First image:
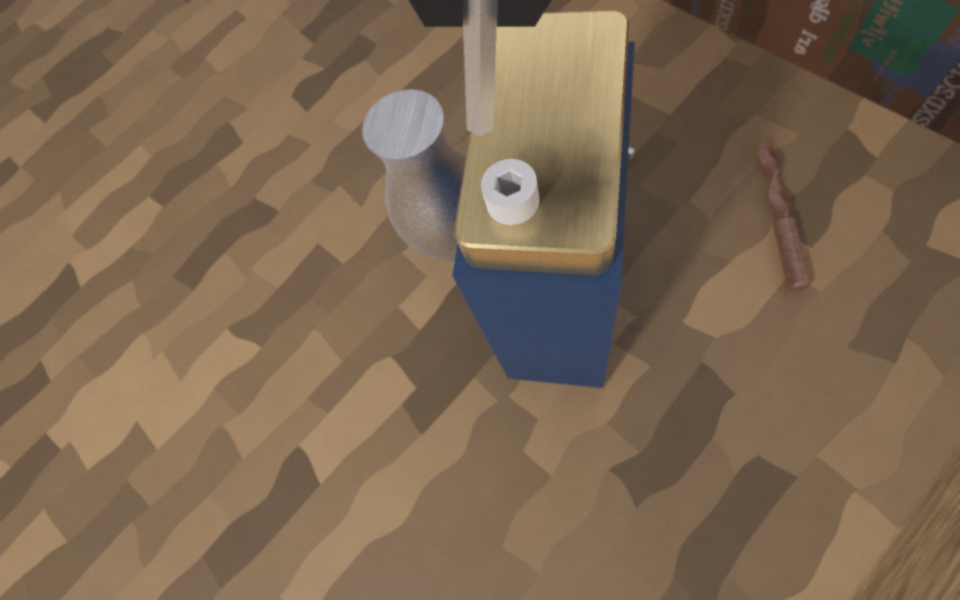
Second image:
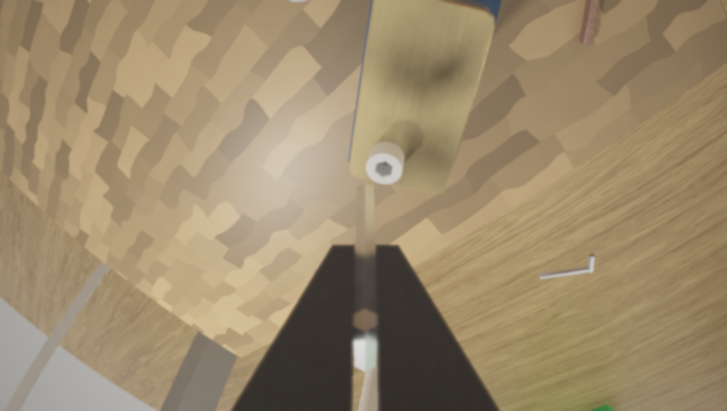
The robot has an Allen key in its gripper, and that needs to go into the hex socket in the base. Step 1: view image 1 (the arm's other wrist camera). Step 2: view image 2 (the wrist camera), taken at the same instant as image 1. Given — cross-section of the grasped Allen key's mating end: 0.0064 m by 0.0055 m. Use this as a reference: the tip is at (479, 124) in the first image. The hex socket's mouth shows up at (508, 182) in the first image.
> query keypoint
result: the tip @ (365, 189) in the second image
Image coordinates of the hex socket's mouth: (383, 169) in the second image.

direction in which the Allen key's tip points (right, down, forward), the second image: [0.00, -0.66, 0.75]
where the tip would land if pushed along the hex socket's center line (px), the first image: (492, 172)
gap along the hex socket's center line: 18.0 mm
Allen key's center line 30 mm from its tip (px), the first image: (480, 10)
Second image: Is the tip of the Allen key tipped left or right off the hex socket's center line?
left
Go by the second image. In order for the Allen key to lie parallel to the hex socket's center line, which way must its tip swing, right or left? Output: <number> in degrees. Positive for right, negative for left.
10
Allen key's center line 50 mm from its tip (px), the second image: (365, 318)
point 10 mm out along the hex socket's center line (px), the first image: (503, 158)
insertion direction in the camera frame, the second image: [0.17, -0.62, 0.77]
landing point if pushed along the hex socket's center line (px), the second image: (373, 160)
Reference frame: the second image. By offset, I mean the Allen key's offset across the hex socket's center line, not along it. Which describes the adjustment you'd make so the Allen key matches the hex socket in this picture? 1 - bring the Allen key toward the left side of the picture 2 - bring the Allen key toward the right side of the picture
2
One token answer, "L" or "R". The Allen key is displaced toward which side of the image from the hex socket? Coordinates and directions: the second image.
L
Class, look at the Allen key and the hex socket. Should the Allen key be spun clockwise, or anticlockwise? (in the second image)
clockwise
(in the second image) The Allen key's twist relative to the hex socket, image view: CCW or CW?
CCW
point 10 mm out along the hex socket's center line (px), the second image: (380, 184)
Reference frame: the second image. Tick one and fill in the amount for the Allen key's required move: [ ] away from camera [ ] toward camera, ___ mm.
Away from camera, 2.6 mm
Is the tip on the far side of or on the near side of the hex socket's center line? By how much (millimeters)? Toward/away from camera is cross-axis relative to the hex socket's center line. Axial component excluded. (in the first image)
far side, 4.1 mm
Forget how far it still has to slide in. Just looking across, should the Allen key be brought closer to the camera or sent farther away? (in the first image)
closer
